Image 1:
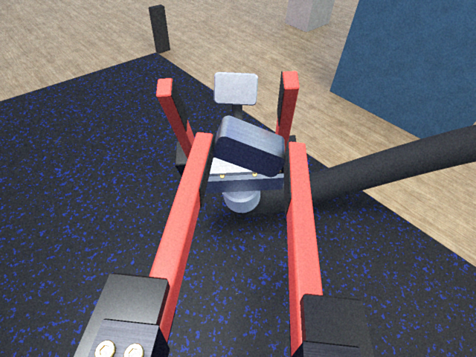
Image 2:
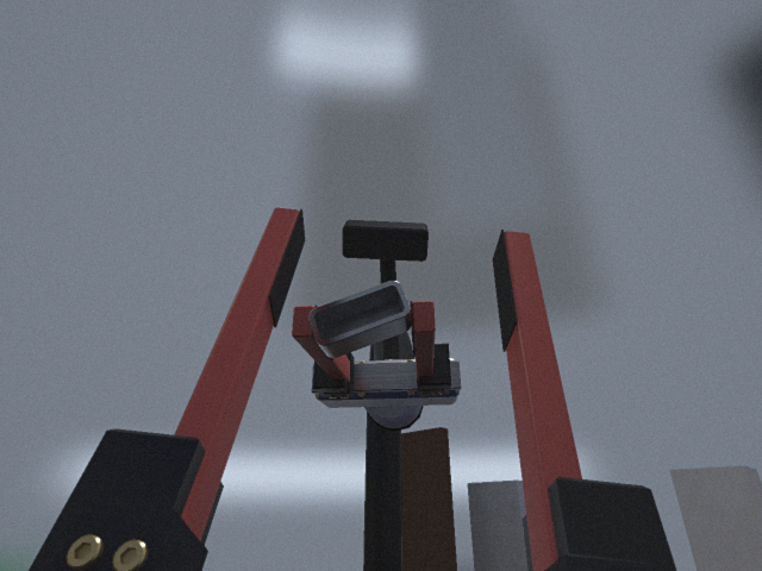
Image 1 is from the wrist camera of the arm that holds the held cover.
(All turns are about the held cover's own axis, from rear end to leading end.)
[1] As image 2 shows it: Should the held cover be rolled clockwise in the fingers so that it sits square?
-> Yes
